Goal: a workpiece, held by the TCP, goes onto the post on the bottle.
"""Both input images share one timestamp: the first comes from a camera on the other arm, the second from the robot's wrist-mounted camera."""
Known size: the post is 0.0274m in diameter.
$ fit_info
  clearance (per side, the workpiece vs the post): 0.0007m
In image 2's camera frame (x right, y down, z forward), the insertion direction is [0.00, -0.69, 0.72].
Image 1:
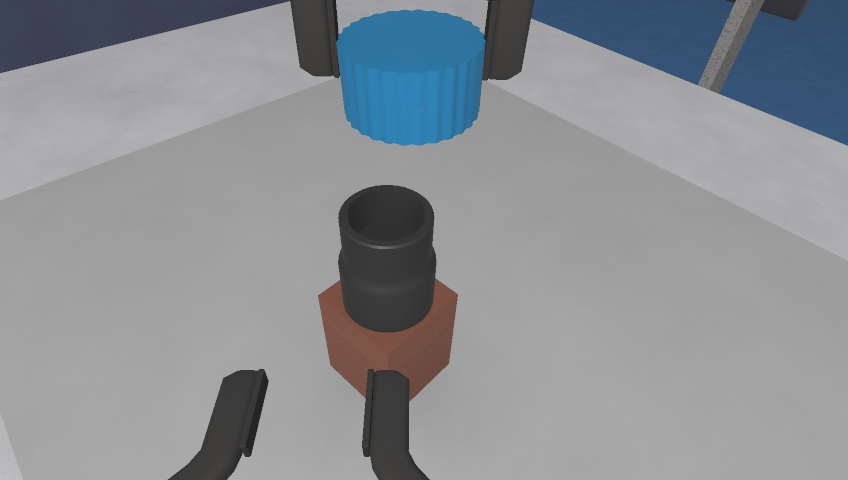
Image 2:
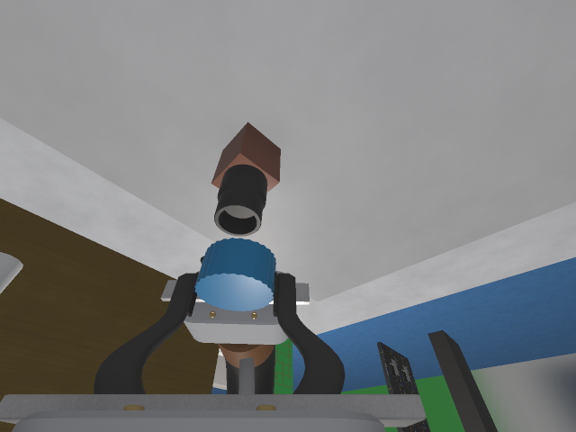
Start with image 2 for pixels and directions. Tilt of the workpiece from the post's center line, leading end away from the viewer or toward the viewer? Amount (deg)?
1° toward
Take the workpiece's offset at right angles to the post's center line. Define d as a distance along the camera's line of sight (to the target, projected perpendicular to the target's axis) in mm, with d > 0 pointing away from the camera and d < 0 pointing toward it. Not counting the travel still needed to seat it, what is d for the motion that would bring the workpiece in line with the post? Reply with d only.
7.3
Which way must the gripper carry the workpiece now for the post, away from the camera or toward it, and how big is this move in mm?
Away from the camera, 7.3 mm.
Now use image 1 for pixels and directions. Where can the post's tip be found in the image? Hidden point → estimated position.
(386, 213)
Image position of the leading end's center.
(411, 107)
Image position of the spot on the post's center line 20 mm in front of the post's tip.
(385, 155)
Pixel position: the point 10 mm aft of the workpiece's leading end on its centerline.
(411, 69)
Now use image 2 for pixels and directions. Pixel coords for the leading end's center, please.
(241, 260)
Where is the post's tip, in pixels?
(237, 221)
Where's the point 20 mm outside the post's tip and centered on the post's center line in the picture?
(232, 249)
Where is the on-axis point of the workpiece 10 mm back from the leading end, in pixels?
(237, 278)
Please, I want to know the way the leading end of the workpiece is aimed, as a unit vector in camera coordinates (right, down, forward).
[0.03, -0.70, 0.72]
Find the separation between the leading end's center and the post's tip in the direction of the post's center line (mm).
30.5
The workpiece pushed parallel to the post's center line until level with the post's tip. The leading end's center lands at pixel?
(248, 214)
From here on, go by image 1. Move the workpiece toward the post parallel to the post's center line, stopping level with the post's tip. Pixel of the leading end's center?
(410, 200)
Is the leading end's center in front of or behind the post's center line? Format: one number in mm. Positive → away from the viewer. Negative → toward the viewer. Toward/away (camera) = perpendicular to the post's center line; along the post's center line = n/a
+5.7
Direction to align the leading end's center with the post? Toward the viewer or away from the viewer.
toward
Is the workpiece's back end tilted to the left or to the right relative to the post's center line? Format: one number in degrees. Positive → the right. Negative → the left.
-2
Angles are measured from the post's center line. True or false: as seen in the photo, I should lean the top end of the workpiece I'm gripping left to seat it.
False
